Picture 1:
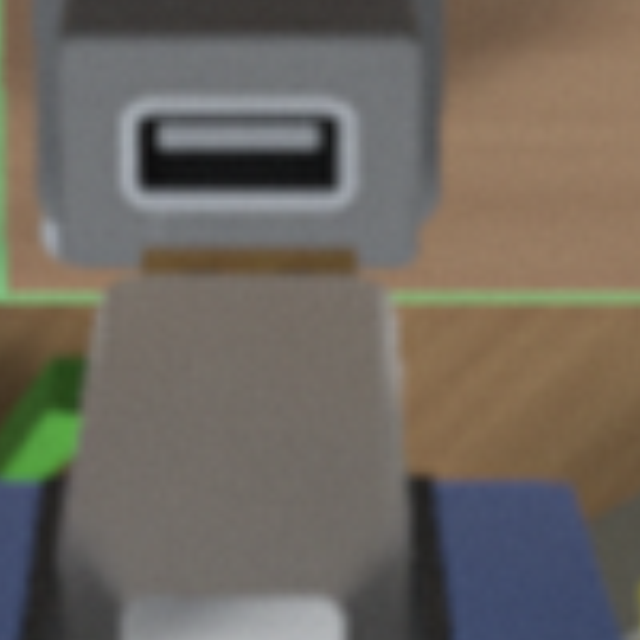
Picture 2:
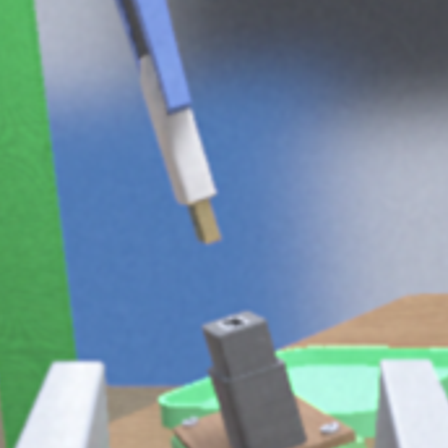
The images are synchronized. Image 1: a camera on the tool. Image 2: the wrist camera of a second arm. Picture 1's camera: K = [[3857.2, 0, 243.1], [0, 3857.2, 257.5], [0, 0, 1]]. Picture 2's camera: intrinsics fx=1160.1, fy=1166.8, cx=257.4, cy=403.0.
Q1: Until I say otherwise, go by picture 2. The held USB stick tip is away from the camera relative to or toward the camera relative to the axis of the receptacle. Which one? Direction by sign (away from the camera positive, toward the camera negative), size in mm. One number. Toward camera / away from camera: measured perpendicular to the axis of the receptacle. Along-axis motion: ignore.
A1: 0.7

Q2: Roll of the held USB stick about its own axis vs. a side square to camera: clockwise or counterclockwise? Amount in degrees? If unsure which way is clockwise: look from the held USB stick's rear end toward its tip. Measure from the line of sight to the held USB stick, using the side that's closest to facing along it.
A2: Hard to tell from this view: probably between 3 degrees clockwise and 27 degrees counterclockwise. I'd look again from closer, or from another side.

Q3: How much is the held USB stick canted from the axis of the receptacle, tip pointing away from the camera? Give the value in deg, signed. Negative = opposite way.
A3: 1
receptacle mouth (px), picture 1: (238, 153)
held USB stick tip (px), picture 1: (250, 284)
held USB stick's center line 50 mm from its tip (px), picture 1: (233, 633)
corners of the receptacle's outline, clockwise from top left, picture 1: (134, 113), (342, 113), (341, 194), (135, 194)
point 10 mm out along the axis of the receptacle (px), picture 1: (238, 202)
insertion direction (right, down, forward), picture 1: [0.00, -0.32, 0.95]
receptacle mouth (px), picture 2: (232, 322)
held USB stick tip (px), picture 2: (209, 240)
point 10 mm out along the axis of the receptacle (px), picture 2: (223, 289)
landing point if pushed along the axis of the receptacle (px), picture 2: (233, 322)
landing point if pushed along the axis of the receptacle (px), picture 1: (249, 157)
